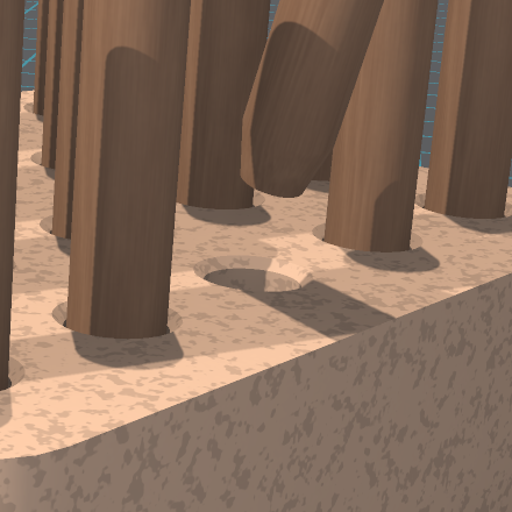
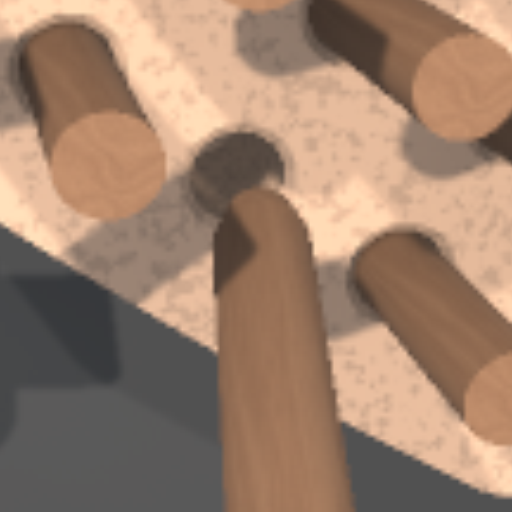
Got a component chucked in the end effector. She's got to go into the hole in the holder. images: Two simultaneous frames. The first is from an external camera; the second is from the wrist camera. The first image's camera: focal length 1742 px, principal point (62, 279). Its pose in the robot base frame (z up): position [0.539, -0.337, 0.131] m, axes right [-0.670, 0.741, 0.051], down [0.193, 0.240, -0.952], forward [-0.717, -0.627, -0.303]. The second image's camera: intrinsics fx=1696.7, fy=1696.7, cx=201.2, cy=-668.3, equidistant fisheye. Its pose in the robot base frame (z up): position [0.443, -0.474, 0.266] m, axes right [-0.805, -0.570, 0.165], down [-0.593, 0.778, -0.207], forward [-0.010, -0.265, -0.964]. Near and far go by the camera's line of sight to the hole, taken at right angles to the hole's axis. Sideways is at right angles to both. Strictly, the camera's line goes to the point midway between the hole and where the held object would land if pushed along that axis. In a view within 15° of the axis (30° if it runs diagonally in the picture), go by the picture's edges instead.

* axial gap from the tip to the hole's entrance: 10.9 mm
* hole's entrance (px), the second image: (239, 179)
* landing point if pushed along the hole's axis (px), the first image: (263, 273)
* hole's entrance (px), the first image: (253, 272)
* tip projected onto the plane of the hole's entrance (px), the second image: (240, 188)
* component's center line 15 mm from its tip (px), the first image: (311, 62)
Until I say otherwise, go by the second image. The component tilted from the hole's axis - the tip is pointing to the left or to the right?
right
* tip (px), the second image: (258, 215)
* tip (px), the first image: (271, 182)
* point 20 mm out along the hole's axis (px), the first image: (268, 103)
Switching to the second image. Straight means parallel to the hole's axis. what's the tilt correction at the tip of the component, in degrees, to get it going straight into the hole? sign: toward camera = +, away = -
-6°
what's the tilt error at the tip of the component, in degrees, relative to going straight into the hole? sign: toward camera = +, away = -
+6°
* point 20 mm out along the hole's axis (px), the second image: (274, 229)
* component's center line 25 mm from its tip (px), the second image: (271, 334)
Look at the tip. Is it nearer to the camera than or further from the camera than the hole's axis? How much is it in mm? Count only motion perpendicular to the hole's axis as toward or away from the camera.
further, 1.1 mm
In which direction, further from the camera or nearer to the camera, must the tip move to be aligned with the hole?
nearer
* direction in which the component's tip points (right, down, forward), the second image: [-0.02, 0.00, 1.00]
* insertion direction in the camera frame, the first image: [-0.05, 0.95, 0.30]
